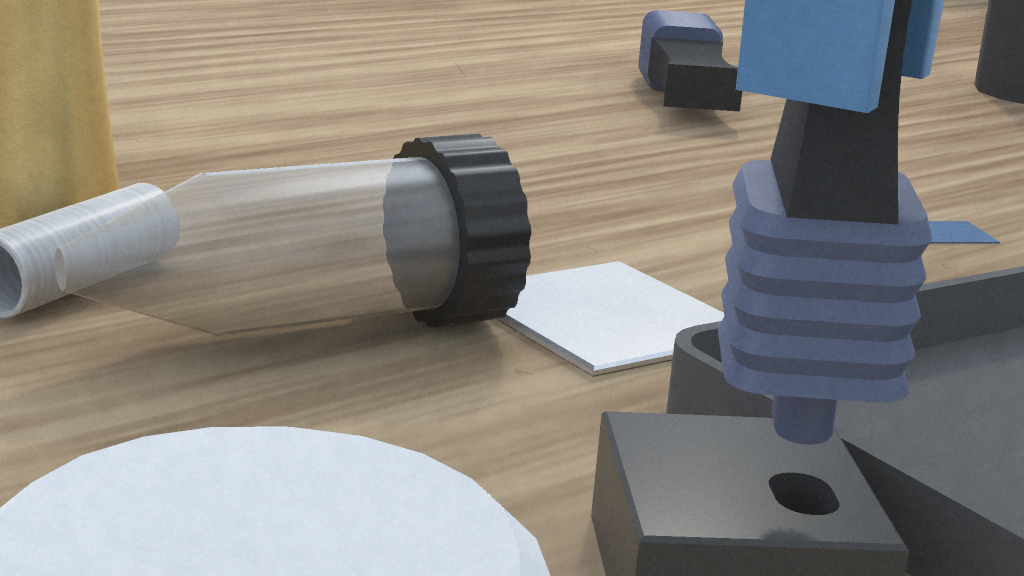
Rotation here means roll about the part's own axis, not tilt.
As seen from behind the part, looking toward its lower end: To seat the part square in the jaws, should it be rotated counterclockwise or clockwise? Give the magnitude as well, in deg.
clockwise, 23 deg
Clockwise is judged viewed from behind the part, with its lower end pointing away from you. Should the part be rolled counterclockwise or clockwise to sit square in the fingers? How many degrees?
clockwise, 23 deg
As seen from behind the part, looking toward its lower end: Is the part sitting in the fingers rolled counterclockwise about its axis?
yes
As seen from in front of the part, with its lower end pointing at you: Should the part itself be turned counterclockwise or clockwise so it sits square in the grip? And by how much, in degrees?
counterclockwise, 23 deg
